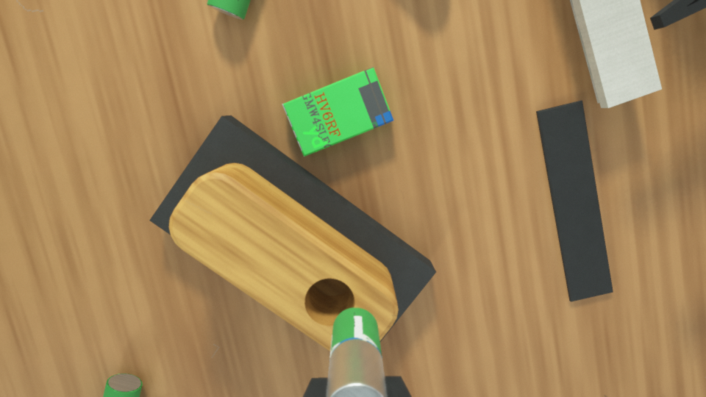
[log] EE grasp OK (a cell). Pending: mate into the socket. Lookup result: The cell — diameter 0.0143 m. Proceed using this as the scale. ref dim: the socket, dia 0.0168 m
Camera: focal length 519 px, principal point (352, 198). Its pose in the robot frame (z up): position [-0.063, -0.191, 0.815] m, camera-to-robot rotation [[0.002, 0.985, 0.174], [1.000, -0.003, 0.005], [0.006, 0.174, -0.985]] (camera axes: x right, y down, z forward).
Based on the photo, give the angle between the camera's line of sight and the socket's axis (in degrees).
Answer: 21.5°
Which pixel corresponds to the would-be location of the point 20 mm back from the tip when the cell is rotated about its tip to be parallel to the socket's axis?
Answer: (356, 359)
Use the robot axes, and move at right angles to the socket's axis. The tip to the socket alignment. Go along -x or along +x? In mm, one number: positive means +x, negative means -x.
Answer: -4.7
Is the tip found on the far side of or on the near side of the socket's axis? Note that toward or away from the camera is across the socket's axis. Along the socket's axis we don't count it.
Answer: far side
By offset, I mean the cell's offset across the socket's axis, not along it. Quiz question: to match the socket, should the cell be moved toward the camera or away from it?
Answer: Toward it
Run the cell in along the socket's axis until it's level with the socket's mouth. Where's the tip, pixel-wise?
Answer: (355, 315)
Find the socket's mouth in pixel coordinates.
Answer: (329, 302)
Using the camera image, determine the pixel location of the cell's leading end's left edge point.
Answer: (332, 328)
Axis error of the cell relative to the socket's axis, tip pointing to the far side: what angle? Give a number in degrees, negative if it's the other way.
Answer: 2.6
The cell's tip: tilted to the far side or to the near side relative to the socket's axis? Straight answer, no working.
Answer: far side
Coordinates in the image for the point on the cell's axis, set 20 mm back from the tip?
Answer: (355, 356)
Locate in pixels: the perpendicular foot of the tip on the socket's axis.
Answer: (328, 315)
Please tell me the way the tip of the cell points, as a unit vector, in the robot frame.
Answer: [0.04, 0.00, -1.00]
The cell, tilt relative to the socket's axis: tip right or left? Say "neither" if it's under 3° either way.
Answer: neither
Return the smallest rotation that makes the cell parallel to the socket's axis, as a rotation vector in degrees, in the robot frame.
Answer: [0, 3, 0]
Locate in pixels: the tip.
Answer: (355, 328)
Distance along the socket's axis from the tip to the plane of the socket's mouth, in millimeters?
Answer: 10.7 mm
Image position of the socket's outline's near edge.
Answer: (330, 278)
